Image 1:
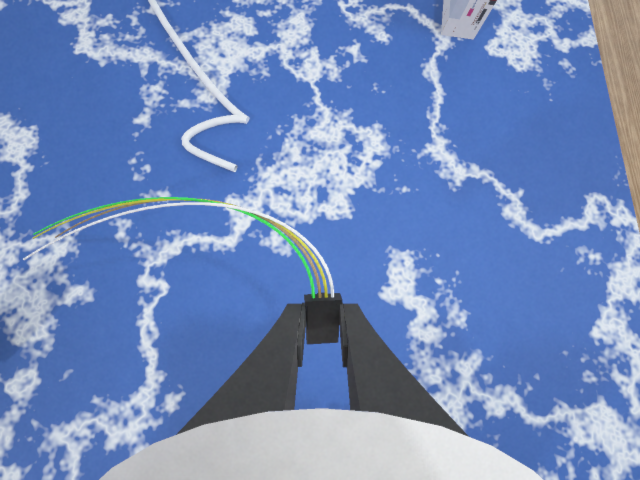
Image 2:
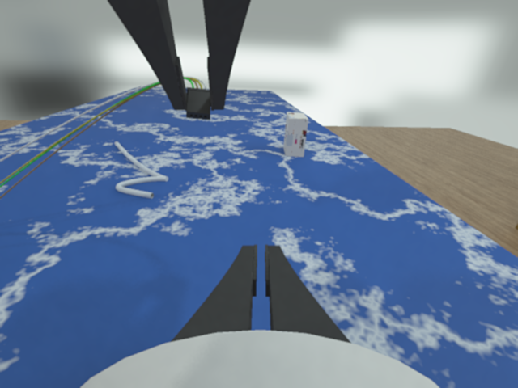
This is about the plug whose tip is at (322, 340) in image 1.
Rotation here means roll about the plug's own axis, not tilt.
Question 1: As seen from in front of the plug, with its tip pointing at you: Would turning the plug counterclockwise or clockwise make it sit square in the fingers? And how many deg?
Counterclockwise, 6.9°
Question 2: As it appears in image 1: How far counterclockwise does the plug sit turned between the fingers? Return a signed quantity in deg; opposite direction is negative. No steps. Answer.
6.9
